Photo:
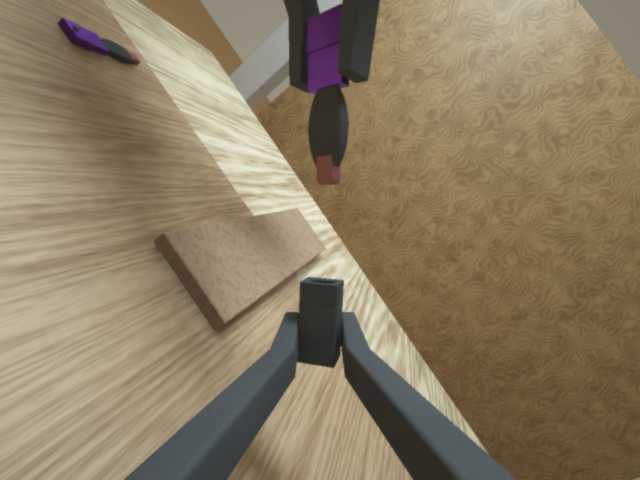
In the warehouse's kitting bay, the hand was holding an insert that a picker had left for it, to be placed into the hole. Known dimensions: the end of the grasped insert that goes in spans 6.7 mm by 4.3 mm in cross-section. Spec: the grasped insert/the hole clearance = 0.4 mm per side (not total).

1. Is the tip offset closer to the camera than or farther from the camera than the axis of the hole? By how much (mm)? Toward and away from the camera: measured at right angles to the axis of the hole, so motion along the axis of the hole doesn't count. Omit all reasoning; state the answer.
2.0 mm farther

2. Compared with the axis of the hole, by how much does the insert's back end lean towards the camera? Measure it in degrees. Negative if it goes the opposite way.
-1

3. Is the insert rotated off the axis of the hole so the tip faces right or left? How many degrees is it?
2 deg right

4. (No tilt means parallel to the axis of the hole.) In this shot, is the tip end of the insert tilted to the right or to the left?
It's tilted to the right.

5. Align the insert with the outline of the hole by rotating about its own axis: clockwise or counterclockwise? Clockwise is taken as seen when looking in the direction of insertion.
Counterclockwise

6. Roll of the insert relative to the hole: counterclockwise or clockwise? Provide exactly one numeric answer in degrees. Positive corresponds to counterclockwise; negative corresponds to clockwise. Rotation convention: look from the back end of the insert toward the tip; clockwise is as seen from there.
-23
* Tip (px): [327, 184]
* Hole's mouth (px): [322, 280]
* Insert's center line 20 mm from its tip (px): [328, 114]
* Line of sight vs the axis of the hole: 78 deg
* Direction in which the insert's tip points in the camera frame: [0.00, 1.00, 0.07]
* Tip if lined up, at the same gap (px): [326, 183]
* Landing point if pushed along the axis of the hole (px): [323, 279]
